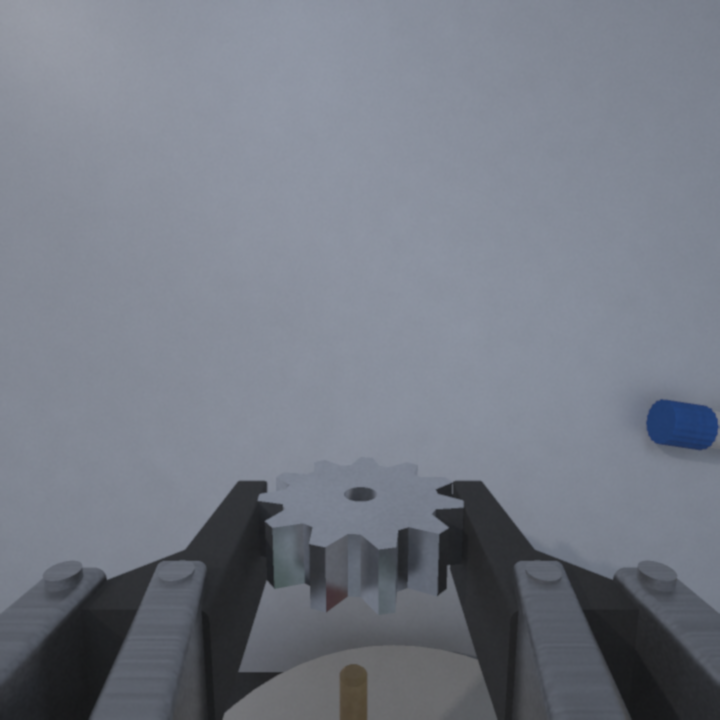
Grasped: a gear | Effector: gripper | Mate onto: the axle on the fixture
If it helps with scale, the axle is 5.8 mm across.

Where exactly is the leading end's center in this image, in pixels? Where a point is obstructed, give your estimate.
(360, 548)
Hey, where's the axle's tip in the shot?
(353, 671)
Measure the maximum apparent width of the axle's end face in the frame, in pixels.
19 px
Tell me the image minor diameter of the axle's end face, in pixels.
15 px
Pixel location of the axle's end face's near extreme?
(353, 678)
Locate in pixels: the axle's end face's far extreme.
(353, 663)
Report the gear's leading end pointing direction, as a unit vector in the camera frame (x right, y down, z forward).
[0.00, 0.99, 0.17]
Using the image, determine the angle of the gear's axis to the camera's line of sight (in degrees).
59.2 deg
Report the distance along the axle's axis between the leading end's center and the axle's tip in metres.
0.026 m
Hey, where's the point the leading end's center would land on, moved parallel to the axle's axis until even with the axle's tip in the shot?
(360, 664)
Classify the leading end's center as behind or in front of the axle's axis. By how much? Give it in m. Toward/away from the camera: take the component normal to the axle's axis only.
Behind, 0.002 m
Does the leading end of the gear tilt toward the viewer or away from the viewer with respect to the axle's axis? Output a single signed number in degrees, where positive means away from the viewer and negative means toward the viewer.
0.0
